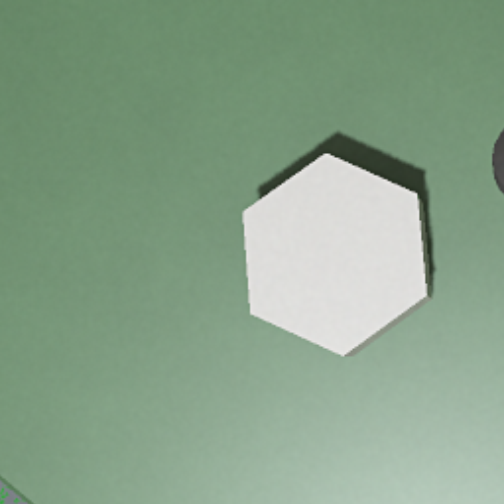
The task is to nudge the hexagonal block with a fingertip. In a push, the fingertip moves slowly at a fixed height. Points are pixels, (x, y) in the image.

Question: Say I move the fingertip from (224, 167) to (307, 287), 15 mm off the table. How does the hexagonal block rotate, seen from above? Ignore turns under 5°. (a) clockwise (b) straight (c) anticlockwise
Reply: c
